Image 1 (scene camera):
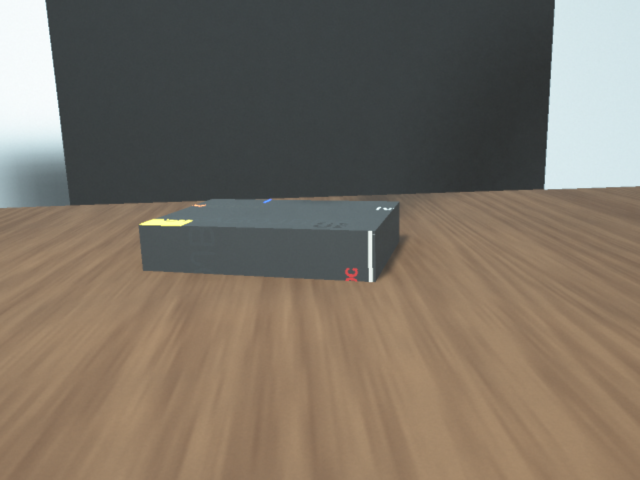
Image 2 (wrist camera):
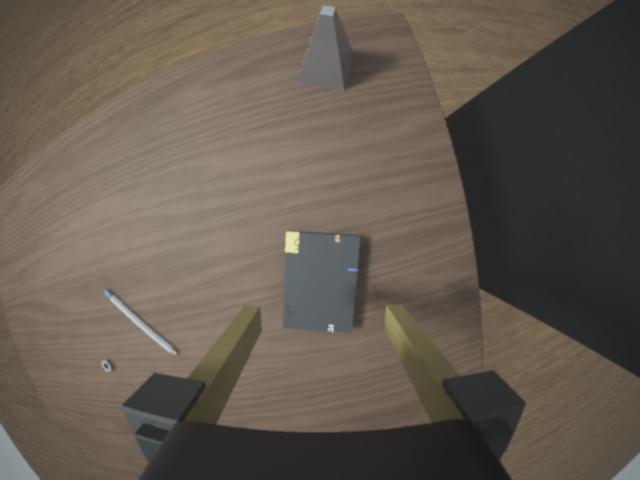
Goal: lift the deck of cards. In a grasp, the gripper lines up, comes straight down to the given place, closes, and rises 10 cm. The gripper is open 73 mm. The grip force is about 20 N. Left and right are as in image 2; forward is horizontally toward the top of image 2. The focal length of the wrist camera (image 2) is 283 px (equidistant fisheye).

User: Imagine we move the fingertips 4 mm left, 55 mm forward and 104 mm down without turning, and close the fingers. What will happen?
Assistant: The fingers miss it, and close on air.
